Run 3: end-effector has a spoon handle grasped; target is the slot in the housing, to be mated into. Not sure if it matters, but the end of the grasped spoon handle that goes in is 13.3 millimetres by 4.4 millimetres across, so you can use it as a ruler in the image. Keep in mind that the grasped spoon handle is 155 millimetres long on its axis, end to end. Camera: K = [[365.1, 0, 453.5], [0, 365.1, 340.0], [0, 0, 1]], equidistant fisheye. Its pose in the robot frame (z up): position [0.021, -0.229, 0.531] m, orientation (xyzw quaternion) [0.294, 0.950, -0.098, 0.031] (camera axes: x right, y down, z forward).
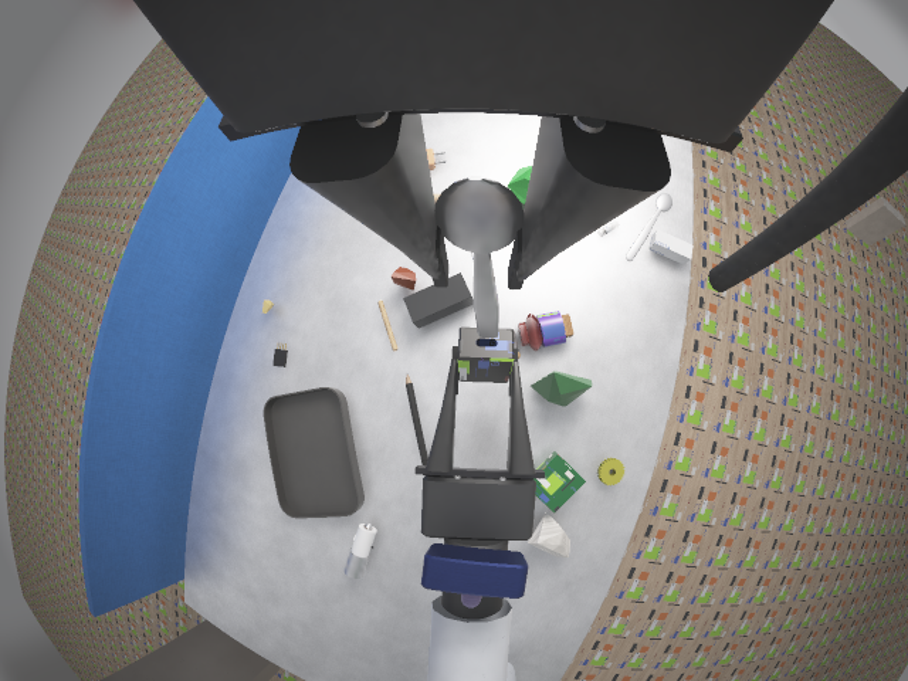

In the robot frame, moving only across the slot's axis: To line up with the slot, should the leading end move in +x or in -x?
-x
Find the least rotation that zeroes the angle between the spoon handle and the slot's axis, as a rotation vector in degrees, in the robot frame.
[8, -10, 0]
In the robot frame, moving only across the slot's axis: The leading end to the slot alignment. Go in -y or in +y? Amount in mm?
4 mm -y
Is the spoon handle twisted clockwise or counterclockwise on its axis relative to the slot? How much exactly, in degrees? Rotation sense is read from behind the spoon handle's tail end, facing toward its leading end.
0.0°
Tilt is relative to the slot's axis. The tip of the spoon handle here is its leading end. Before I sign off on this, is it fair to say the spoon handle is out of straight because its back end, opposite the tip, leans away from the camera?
No
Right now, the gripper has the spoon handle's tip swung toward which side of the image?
Right
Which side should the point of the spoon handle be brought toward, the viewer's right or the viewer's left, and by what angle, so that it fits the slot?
The viewer's left, 2.5°
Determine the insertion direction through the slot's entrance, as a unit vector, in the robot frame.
[0.23, 0.21, -0.95]
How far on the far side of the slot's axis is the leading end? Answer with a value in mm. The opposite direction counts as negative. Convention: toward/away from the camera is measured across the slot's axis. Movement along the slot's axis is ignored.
-5
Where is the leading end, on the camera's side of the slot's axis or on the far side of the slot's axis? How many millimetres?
5 mm to the camera's side
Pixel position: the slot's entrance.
(486, 342)
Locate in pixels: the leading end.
(488, 335)
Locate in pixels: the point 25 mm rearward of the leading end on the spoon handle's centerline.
(487, 324)
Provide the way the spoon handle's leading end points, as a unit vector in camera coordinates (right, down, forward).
[0.11, 0.26, 0.96]
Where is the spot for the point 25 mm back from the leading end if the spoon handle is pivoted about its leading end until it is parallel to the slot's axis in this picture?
(490, 315)
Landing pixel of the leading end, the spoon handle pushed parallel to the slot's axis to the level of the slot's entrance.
(487, 348)
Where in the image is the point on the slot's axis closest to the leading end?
(487, 329)
